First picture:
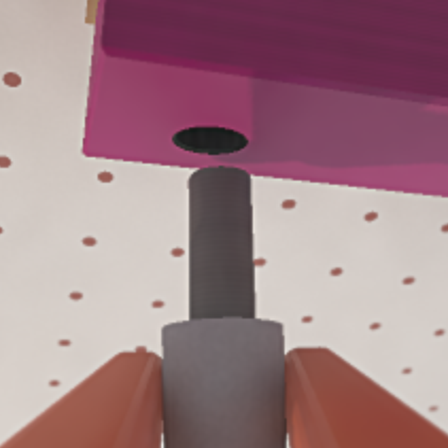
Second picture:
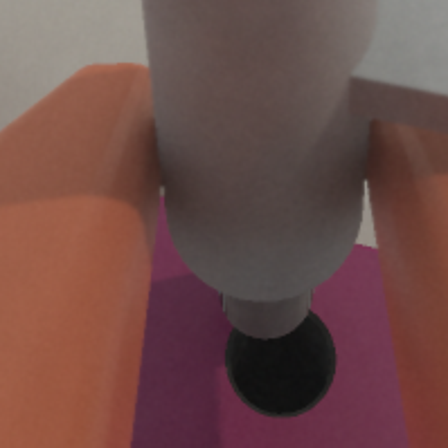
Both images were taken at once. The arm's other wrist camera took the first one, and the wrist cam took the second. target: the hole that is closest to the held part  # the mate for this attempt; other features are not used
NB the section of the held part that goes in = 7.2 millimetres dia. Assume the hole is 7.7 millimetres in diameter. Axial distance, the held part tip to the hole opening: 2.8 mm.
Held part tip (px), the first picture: (219, 176)
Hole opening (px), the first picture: (210, 141)
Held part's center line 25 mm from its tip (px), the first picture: (224, 403)
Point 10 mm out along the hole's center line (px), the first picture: (206, 228)
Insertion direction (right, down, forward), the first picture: [0.03, -0.95, 0.32]
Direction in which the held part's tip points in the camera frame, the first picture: [-0.03, -0.94, 0.34]
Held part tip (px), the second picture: (266, 290)
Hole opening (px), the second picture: (280, 357)
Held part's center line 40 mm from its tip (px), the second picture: (260, 20)
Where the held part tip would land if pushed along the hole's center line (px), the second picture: (264, 304)
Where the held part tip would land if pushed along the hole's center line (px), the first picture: (220, 153)
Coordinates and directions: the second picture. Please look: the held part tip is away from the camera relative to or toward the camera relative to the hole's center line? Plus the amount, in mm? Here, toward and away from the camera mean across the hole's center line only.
Away, 3.7 mm
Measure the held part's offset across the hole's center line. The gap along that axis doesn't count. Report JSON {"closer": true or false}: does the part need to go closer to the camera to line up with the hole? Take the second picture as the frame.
{"closer": true}
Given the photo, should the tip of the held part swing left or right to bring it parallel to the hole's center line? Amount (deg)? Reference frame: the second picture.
Left, 3°
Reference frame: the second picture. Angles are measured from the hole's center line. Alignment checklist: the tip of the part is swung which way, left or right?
right
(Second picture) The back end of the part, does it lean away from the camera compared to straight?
No
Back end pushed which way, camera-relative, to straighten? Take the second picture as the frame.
Away from the camera.
